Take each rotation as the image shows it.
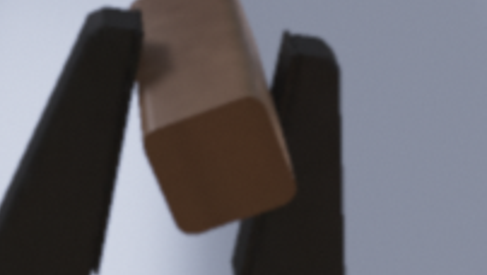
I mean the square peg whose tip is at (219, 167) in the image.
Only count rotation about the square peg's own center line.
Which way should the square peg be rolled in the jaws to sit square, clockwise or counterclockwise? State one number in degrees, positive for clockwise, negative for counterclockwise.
31
